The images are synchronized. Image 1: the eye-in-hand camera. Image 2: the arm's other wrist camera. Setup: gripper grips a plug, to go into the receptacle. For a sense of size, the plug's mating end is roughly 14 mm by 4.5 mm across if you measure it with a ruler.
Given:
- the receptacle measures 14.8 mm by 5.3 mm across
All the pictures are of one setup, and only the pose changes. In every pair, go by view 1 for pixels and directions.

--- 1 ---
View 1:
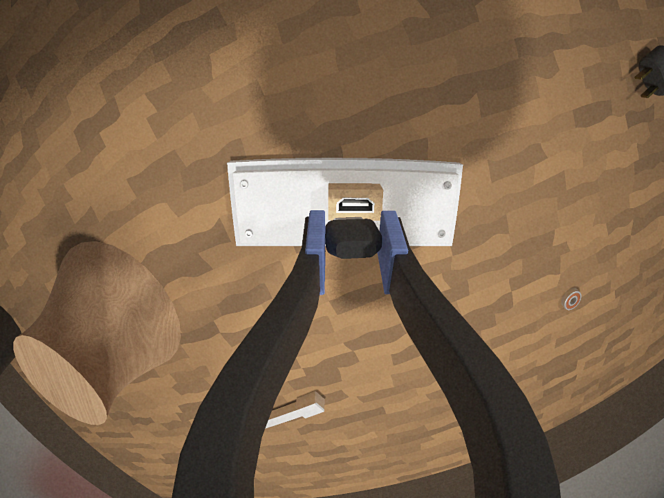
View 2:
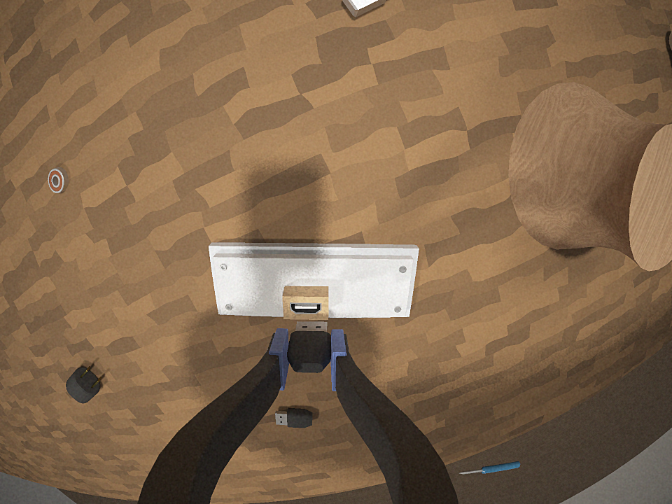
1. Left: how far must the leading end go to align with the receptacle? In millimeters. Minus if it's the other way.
-4.2
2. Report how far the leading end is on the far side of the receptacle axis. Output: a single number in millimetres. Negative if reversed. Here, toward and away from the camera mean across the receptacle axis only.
0.8
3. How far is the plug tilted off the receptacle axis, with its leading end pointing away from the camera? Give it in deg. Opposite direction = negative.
3
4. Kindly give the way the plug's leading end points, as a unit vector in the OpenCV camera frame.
[-0.04, -0.37, 0.93]

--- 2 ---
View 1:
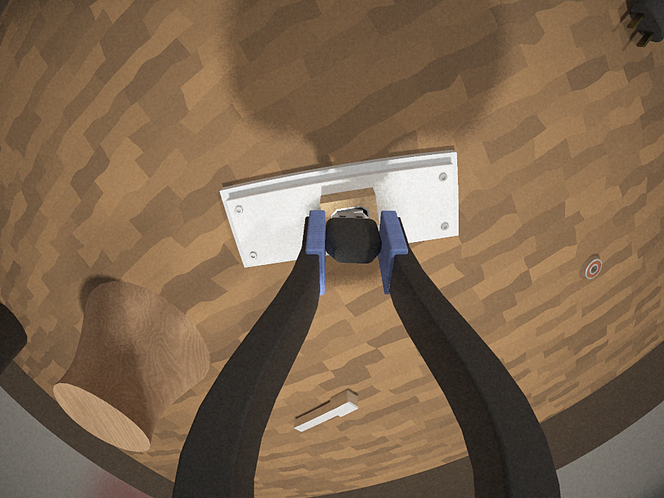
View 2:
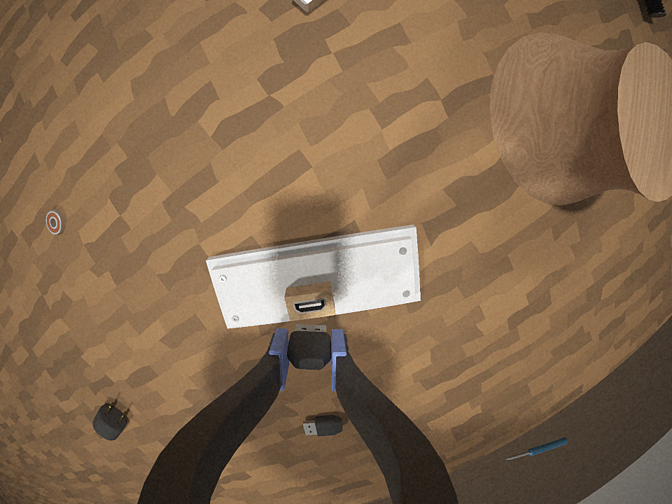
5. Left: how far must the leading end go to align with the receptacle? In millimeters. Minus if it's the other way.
-0.2
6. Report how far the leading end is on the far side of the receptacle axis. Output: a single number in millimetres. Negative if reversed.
-4.5
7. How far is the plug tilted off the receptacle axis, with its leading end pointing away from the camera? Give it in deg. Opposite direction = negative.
-2
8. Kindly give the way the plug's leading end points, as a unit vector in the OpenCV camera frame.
[0.00, -0.50, 0.86]

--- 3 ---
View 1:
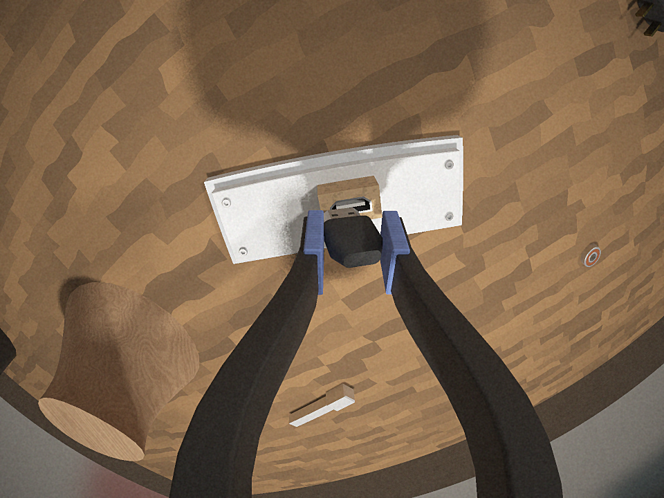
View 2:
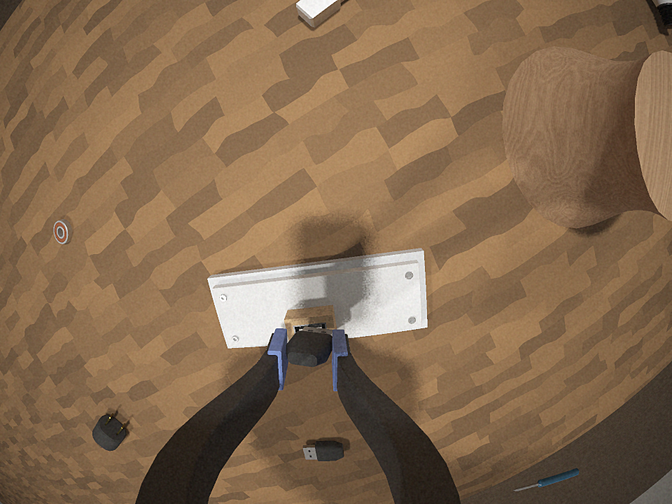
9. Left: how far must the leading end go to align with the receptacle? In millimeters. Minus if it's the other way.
-4.7
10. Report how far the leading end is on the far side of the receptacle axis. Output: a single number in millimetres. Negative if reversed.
0.2
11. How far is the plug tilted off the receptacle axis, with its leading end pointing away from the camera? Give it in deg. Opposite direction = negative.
-8
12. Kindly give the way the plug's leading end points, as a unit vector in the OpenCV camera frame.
[-0.23, -0.59, 0.77]

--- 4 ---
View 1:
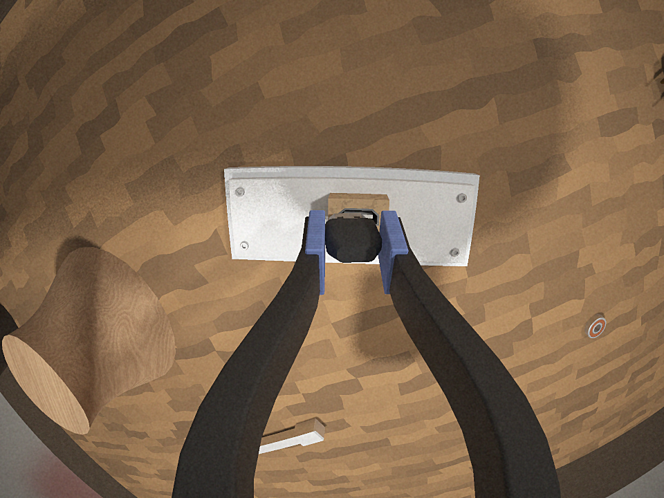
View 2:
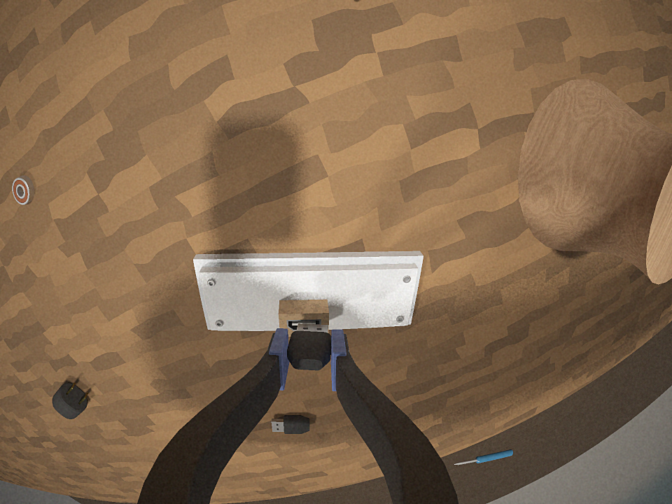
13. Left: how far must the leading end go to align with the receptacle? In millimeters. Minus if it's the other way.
-4.2
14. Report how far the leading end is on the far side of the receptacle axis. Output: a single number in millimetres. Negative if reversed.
0.1
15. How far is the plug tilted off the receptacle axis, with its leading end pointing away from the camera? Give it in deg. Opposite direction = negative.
-8
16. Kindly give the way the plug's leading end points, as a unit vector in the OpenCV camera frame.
[-0.06, -0.48, 0.87]
